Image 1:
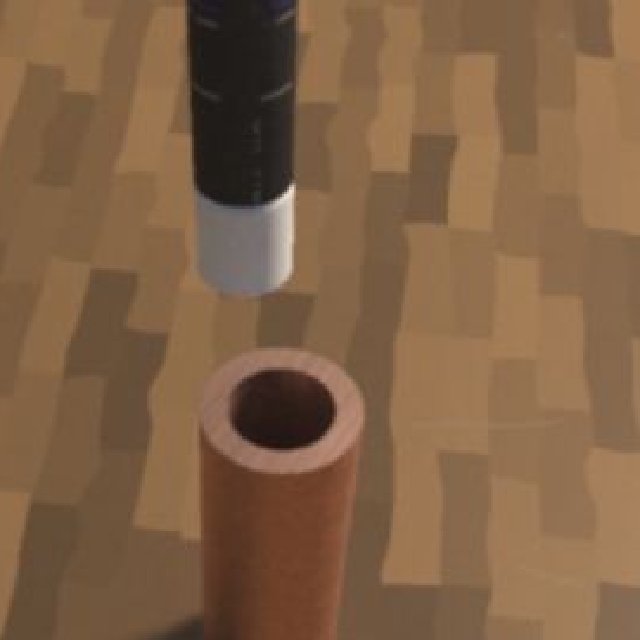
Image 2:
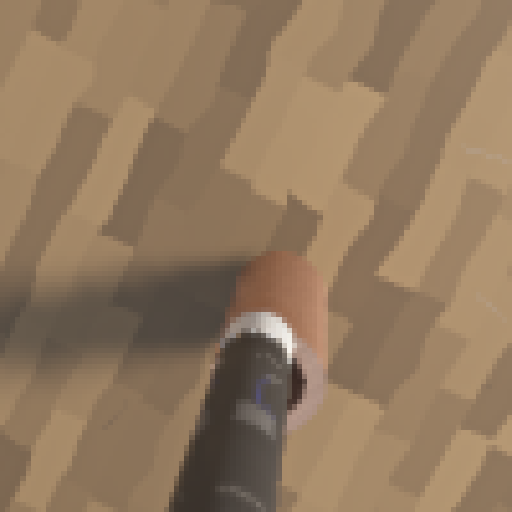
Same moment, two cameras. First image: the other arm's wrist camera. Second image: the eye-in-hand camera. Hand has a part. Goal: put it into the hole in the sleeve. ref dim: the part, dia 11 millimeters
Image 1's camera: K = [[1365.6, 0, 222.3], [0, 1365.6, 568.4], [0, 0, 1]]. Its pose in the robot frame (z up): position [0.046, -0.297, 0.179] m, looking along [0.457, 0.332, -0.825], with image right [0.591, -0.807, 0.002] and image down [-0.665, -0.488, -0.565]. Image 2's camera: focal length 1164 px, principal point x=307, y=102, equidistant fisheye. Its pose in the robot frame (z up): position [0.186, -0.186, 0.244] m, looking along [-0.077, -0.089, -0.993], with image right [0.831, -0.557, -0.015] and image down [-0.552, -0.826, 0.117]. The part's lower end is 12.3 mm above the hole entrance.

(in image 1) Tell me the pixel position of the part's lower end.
x=244, y=272
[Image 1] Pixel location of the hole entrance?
x=281, y=408
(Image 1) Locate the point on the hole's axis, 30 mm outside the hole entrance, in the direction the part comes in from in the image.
x=292, y=214
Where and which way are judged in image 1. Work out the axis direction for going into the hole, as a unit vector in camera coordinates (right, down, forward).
[0.00, 0.56, 0.83]
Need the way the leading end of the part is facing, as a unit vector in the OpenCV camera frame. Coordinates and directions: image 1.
[0.02, 0.62, 0.78]
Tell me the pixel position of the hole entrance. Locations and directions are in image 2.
x=267, y=382
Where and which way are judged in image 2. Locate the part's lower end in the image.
x=258, y=344
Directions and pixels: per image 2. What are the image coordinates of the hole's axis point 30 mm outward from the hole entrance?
x=258, y=453
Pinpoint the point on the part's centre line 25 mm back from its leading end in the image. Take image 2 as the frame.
x=249, y=388
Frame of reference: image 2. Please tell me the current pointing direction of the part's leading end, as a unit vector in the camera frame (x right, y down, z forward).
[0.01, -0.05, 1.00]
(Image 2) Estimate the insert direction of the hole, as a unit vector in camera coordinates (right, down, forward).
[0.01, -0.12, 0.99]
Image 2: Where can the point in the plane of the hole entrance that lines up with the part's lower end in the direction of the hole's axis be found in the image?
x=262, y=321
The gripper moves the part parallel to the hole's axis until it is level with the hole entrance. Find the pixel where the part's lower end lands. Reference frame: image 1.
x=242, y=345
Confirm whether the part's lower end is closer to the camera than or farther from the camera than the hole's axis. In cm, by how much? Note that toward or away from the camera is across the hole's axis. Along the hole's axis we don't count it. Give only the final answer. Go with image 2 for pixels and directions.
1.10 cm closer
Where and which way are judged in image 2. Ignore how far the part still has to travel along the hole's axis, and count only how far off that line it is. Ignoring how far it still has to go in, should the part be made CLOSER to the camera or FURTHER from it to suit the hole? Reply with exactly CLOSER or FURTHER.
FURTHER
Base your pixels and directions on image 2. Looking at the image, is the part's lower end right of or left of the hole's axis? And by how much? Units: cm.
0.25 cm left
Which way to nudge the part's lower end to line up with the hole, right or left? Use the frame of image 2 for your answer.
Right
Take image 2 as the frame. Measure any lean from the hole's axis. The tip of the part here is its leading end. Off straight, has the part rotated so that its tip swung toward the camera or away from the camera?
Away from the camera
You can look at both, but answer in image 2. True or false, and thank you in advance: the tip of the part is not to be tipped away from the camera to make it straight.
True
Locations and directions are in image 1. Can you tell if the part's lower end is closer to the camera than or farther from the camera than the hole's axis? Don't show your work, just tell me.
Farther
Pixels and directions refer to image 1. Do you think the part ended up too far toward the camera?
No
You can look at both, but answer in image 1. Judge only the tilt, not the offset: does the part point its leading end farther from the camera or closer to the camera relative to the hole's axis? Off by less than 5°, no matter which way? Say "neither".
neither
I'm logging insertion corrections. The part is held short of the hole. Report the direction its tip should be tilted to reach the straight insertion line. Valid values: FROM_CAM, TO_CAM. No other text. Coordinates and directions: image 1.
FROM_CAM
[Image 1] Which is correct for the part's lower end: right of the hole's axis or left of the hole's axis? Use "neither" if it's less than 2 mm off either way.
Left
